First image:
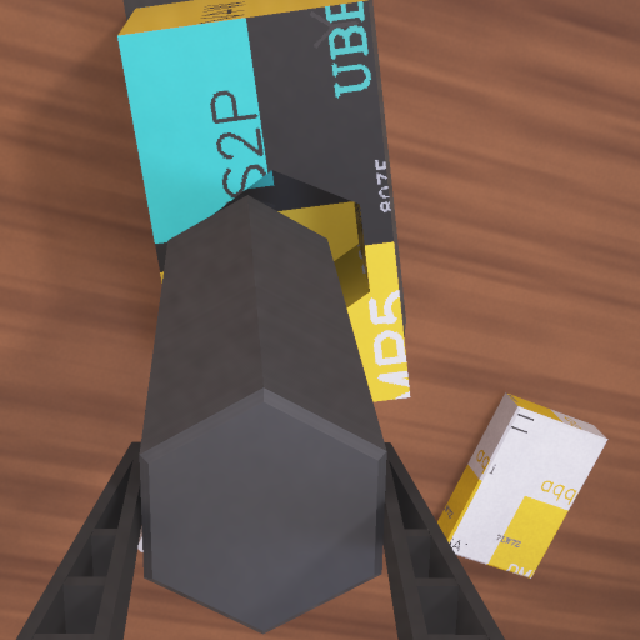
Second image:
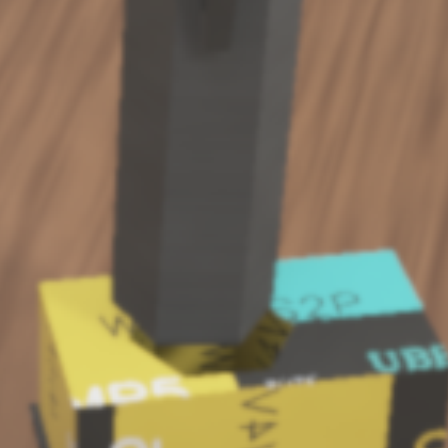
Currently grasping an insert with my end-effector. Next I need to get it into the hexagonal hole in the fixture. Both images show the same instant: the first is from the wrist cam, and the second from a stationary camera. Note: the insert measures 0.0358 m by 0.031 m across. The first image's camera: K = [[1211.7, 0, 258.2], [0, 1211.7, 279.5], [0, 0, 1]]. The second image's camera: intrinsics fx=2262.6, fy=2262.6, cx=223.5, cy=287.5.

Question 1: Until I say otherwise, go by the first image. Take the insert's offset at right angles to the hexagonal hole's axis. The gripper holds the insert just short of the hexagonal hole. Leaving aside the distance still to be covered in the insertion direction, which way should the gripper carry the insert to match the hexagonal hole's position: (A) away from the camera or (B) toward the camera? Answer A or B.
B
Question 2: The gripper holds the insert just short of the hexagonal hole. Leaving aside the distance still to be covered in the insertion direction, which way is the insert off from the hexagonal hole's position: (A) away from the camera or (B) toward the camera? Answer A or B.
A
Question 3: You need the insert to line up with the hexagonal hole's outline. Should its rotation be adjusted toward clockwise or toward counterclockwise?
It should be adjusted toward counterclockwise.
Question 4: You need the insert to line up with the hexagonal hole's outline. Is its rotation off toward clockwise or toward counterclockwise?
It's off toward clockwise.
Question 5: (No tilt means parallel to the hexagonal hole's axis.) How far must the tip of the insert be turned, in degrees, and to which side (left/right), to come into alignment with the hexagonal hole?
2 degrees, right
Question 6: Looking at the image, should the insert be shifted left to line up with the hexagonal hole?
No
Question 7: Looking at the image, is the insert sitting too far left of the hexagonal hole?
Yes
